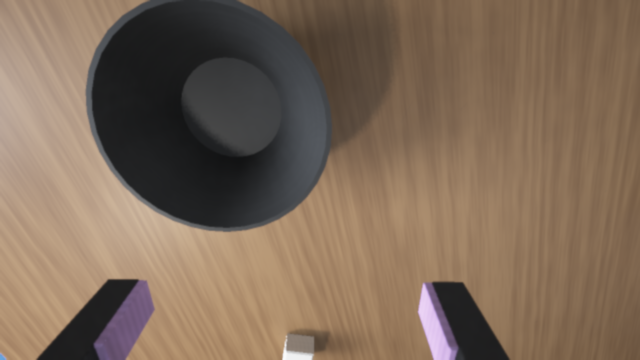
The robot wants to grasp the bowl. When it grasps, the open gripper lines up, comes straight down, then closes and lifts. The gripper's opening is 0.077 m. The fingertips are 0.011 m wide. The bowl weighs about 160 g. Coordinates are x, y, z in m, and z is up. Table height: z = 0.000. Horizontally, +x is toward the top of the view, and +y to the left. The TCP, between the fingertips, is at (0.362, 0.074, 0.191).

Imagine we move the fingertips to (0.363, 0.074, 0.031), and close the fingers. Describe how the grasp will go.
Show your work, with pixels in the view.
Open fingertips: (254, 129) and (362, 130)
Their height above the table: 0.031 m
Way in: clear.
The fingers overlap it by 0.027 m from their tips.
Width at the pads: 0.019 m
Once gripped, the pads press on it about 20° from head-on.
Weight: about 160 g
Center of mass: (224, 117), 0.067 m horizontally from the middle of where it's gripped
That's more twist than the pads can resist.
Answer: It swings in the fingers, since they grip too far from its center of mass.

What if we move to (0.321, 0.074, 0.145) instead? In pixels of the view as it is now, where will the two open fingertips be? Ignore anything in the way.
(217, 287) and (383, 289)

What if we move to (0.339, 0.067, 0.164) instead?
(214, 288) and (412, 289)
